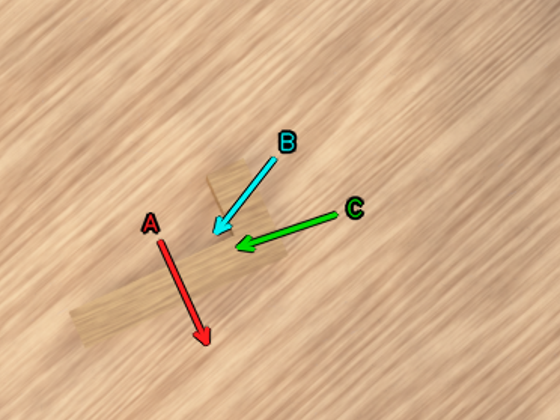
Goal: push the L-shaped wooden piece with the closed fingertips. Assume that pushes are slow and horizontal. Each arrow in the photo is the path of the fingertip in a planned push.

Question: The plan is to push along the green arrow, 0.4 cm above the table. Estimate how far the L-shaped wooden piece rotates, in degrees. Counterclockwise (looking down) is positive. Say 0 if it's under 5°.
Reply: 0
